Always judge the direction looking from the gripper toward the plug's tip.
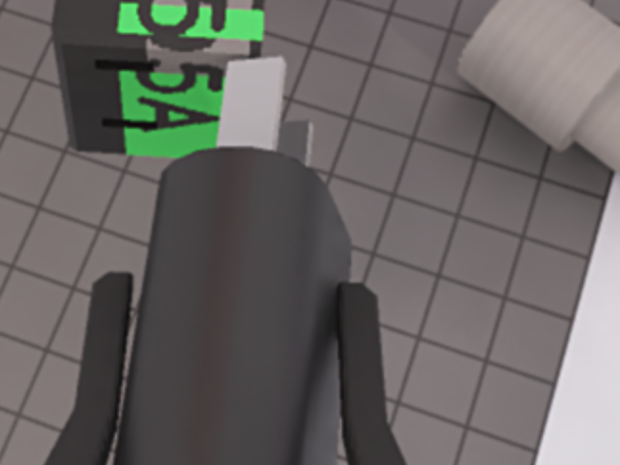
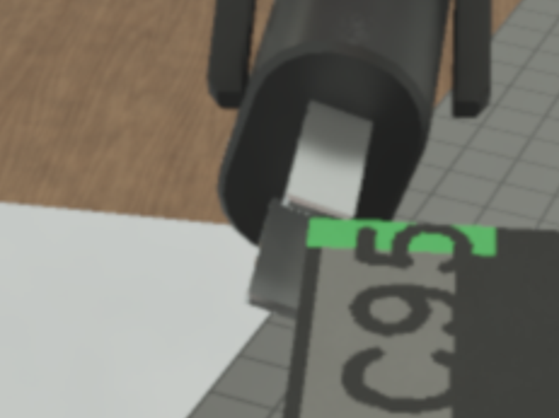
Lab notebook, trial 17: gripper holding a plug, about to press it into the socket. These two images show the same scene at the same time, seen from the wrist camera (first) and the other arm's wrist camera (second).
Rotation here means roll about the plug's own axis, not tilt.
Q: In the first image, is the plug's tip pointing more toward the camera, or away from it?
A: away

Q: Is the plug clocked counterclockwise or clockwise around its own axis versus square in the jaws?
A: counterclockwise

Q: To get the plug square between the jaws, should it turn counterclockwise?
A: no
